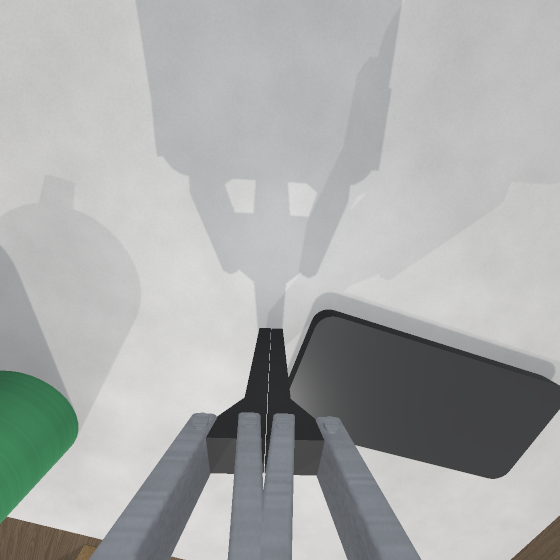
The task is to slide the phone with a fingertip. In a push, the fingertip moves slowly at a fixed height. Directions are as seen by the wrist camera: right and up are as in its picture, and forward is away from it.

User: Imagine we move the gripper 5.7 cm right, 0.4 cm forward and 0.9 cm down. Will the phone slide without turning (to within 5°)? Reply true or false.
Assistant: false
